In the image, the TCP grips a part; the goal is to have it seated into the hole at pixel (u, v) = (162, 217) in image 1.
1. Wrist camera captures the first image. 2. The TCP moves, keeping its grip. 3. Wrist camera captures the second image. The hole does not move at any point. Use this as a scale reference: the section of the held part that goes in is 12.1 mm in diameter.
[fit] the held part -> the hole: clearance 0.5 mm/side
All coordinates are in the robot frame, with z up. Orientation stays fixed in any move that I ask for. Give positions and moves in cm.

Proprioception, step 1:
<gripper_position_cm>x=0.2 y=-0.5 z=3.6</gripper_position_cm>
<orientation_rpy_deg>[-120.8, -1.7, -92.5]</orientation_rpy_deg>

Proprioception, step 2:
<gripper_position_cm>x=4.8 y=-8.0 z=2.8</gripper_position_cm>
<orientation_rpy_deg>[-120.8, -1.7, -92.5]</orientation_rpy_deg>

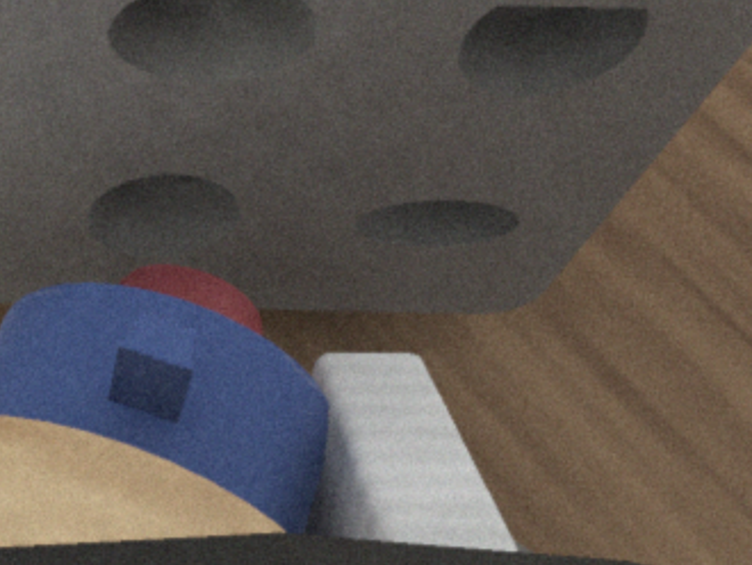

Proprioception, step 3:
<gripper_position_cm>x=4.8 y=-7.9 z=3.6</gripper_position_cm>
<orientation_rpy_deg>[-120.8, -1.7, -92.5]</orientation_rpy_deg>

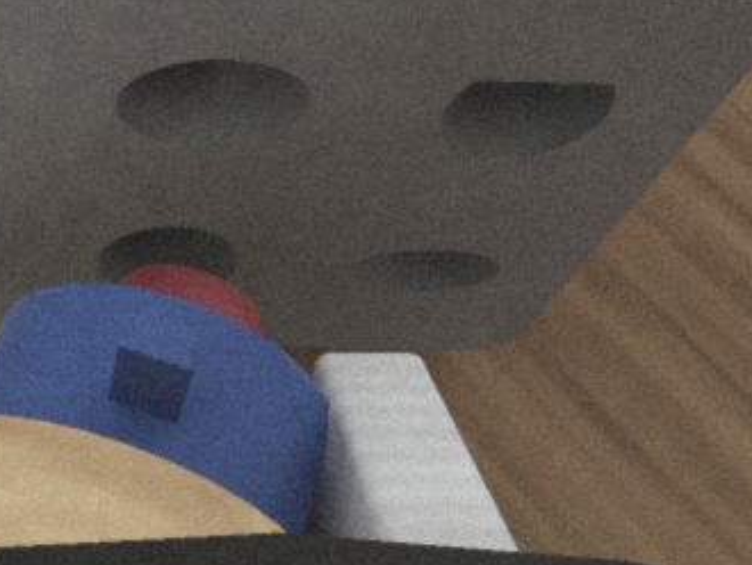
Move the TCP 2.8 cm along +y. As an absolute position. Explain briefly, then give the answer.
Now at x=4.8 y=-7.9 z=3.6
Move by x=0.0 y=2.8 z=0.0
x: 4.8 + 0.0 = 4.8
y: -7.9 + 2.8 = -5.1
z: 3.6 + 0.0 = 3.6
So: x=4.8 y=-5.1 z=3.6
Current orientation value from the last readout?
[-120.8, -1.7, -92.5]
